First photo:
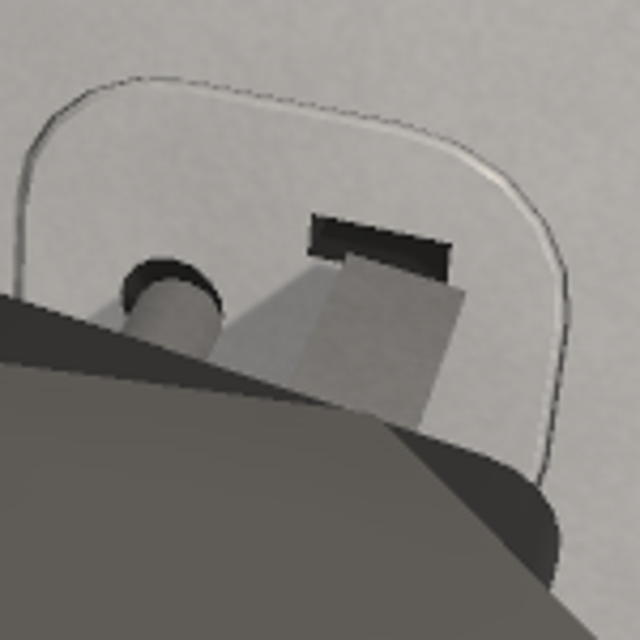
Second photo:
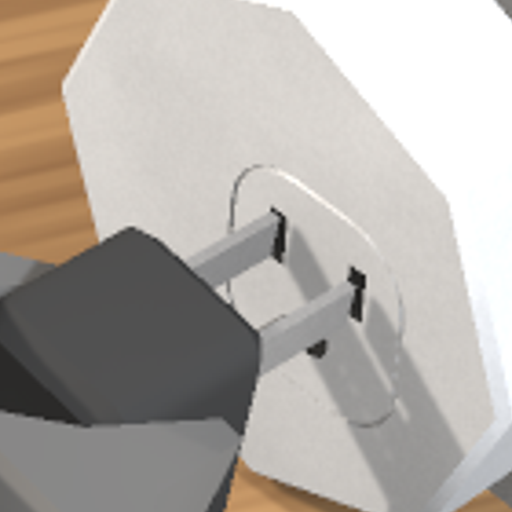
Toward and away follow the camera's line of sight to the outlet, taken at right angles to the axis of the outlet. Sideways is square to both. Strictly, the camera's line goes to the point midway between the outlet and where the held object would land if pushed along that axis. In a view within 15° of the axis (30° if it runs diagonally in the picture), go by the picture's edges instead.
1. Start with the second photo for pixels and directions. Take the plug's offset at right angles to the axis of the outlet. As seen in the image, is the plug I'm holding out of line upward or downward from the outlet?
upward

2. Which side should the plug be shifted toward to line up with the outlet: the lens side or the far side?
the far side

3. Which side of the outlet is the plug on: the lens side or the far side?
the lens side

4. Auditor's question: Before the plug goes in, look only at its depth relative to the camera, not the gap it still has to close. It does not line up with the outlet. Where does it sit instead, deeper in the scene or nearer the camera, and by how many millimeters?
Nearer the camera, 0.8 mm

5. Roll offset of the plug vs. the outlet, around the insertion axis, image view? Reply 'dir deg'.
cw 7

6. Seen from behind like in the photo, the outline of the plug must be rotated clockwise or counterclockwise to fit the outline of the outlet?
counterclockwise
